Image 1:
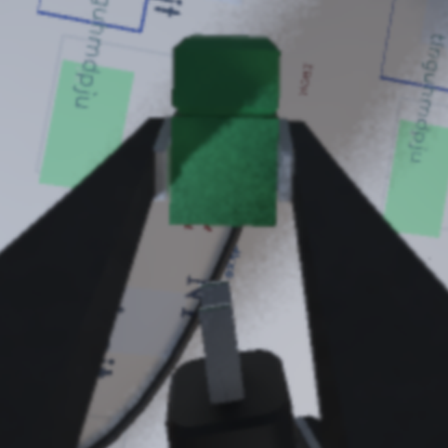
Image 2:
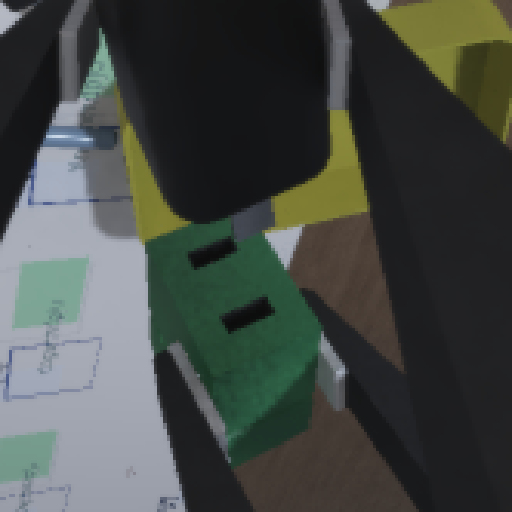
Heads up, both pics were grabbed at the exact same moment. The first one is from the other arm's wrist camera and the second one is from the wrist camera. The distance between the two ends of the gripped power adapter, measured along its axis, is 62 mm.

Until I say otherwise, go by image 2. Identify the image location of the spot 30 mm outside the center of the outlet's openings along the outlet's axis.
(233, 157)
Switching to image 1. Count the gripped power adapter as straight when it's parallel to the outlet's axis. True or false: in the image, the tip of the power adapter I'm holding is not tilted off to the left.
False
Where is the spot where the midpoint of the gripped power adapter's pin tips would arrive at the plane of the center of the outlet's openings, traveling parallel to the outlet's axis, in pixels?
(216, 202)
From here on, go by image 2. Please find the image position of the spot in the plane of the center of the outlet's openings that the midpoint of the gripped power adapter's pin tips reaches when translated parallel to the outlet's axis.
(235, 271)
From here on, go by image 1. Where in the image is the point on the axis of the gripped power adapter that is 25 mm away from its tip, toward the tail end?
(231, 418)
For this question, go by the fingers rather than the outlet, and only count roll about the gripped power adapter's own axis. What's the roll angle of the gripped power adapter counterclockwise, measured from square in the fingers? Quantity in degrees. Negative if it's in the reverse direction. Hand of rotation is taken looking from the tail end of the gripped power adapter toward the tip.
+24.5
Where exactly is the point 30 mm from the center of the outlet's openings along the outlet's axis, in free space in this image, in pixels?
(221, 355)
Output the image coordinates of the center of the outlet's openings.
(225, 204)
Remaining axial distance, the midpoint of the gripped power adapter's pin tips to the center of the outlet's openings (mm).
18 mm
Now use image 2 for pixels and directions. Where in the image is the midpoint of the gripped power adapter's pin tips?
(237, 198)
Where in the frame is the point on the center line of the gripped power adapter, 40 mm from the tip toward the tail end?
(205, 20)
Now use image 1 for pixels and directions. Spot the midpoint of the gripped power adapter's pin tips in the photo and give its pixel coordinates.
(214, 293)
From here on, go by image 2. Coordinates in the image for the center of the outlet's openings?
(230, 282)
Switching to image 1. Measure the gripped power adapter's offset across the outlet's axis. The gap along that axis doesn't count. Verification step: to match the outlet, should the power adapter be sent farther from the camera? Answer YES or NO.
NO
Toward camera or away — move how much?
2 mm toward the camera.
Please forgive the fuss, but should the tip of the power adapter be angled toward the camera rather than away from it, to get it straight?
Yes
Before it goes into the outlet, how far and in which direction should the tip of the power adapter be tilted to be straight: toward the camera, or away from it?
2.4° toward the camera
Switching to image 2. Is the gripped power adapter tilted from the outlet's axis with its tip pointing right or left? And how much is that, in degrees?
Right, 7.0 deg
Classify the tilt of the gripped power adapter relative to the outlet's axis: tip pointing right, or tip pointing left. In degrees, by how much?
Right, 7.0 deg
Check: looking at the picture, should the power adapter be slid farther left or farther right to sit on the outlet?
Farther left
